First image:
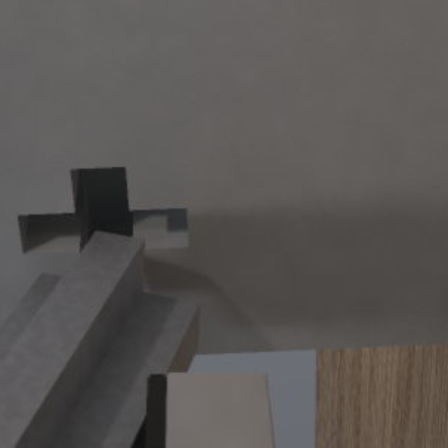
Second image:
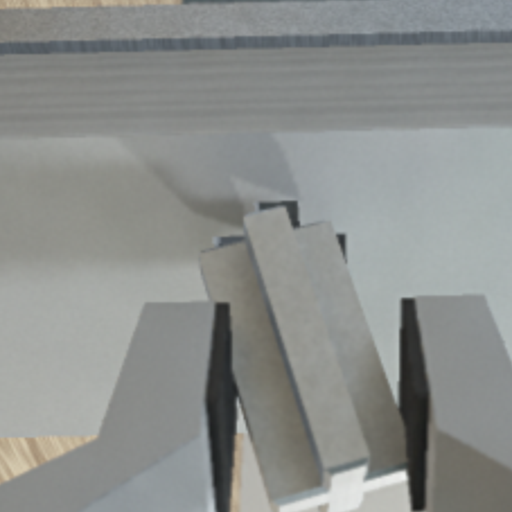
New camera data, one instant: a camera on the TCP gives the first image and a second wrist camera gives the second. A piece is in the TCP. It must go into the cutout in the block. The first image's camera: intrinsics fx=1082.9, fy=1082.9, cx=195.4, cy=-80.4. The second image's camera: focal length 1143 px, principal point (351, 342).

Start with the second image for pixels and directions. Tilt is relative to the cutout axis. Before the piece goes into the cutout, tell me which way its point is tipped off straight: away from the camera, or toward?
Toward
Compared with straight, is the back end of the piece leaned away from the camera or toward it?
Away from the camera
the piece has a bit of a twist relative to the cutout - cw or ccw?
cw
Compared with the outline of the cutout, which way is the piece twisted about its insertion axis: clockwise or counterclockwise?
It's twisted clockwise.
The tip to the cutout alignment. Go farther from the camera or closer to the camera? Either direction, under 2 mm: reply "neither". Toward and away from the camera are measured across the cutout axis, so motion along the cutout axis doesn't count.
farther
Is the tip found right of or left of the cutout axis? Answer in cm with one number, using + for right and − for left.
-0.25
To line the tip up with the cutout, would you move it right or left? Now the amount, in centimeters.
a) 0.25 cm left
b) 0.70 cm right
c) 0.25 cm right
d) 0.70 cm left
c
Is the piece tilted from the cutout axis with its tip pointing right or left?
left
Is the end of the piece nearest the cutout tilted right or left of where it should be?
left
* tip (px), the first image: (121, 306)
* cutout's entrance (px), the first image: (103, 231)
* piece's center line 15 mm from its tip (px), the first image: (73, 385)
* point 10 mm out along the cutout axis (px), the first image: (99, 298)
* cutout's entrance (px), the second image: (280, 250)
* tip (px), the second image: (263, 242)
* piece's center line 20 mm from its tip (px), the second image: (303, 365)
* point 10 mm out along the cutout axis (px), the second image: (278, 298)
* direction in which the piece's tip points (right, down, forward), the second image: [-0.30, -0.87, 0.39]
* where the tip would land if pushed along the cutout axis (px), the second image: (265, 217)
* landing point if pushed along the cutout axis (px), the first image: (122, 271)
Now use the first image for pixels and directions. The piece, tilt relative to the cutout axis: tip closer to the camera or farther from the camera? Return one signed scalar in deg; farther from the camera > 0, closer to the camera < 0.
15
